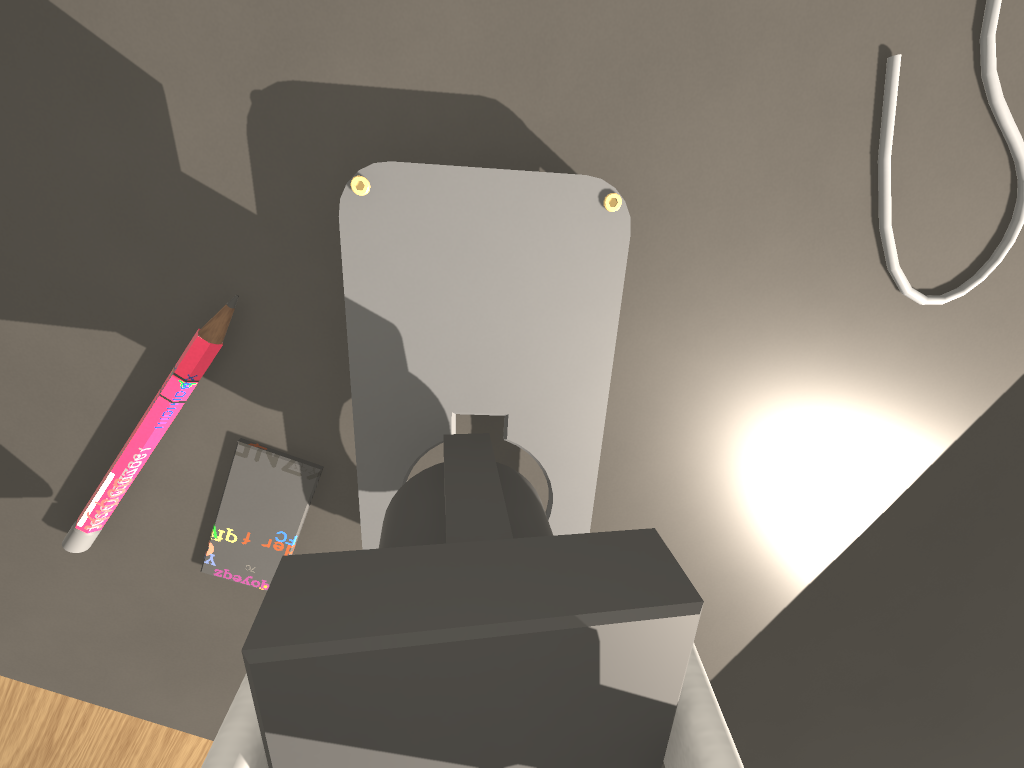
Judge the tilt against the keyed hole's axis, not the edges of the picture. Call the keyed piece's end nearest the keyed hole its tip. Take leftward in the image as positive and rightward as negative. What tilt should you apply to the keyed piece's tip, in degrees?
-7°
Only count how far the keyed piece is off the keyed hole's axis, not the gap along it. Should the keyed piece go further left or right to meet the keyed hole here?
right
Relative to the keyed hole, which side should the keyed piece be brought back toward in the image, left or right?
Right
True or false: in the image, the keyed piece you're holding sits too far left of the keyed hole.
True
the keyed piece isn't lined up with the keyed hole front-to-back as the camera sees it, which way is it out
forward, toward the camera
